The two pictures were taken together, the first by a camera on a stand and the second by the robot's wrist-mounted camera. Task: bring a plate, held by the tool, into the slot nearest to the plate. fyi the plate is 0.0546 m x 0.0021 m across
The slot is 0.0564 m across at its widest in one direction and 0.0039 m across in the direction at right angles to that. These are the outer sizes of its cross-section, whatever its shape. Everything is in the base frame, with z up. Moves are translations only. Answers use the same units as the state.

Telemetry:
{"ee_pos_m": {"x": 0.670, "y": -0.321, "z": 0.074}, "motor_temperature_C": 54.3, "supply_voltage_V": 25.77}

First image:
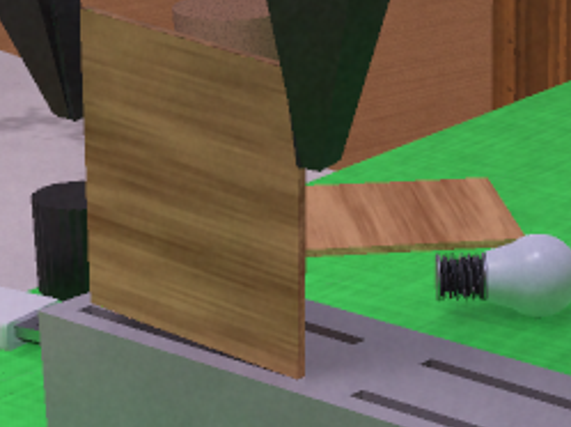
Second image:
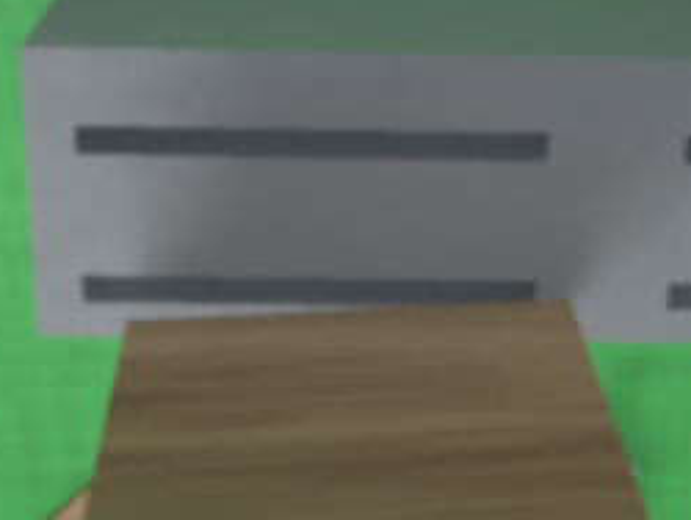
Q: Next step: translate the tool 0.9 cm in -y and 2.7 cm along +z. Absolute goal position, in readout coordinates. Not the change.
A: {"x": 0.670, "y": -0.330, "z": 0.101}
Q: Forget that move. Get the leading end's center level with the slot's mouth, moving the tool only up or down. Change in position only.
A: {"x": 0.000, "y": 0.000, "z": -0.002}
